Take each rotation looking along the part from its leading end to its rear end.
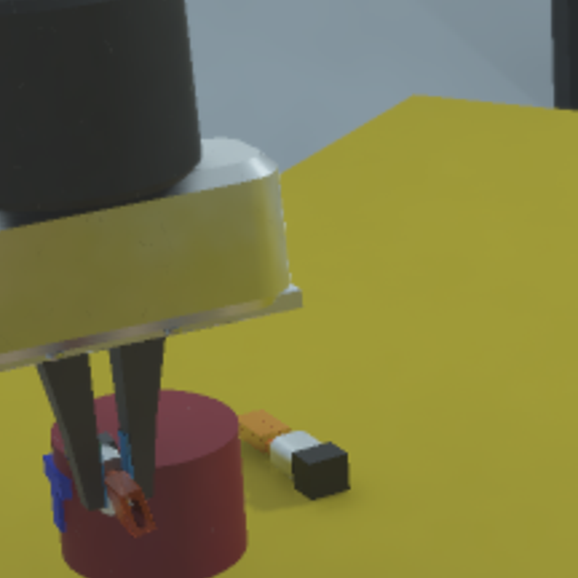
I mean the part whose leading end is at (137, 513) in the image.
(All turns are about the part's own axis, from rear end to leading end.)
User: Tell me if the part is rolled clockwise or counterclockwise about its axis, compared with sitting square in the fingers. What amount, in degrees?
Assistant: 12° counterclockwise
